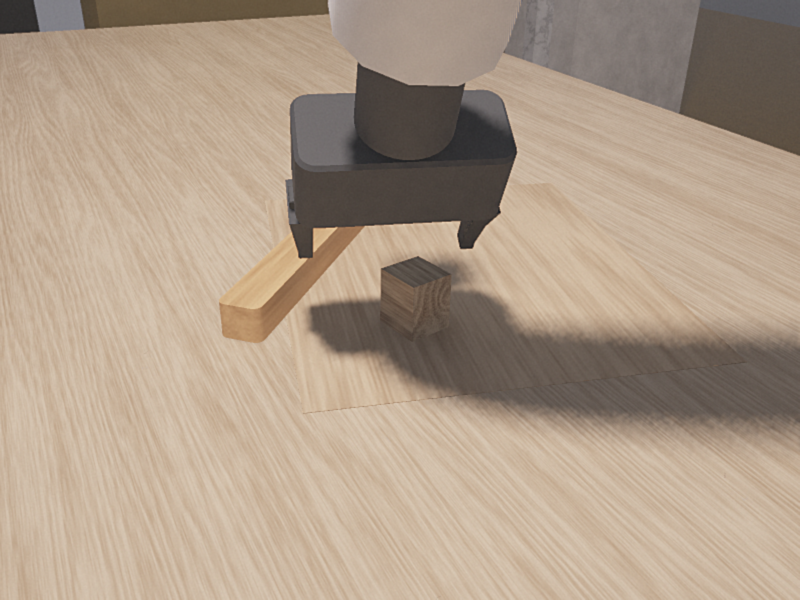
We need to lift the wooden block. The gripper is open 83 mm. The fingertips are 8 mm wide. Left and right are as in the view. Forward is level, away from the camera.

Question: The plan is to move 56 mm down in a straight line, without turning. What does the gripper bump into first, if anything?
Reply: The table
